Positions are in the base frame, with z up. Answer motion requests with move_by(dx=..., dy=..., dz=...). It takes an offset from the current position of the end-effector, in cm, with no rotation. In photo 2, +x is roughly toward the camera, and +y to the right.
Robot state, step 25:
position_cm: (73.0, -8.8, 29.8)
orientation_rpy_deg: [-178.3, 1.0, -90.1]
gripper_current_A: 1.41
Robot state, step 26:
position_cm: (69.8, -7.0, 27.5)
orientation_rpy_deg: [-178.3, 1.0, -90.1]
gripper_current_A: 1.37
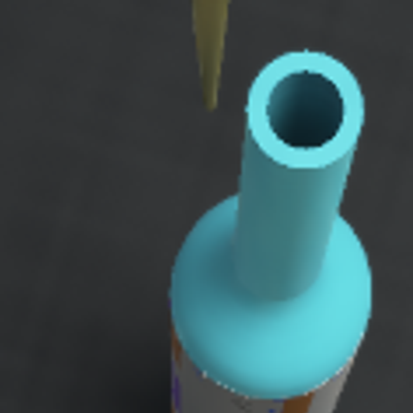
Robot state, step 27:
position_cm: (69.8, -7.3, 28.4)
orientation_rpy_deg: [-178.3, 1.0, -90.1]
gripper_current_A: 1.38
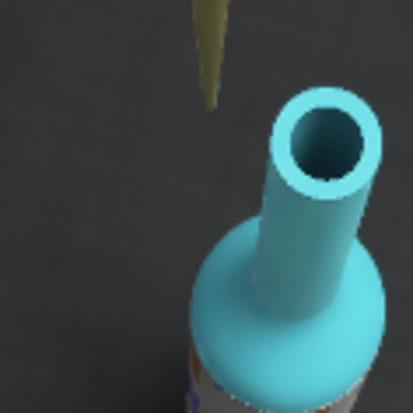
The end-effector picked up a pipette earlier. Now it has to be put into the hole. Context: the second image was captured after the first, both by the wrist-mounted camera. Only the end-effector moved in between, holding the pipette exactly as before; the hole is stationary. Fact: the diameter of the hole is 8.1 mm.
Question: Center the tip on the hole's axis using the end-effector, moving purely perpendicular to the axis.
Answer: move_by(dx=-0.1, dy=1.3, dz=0.0)
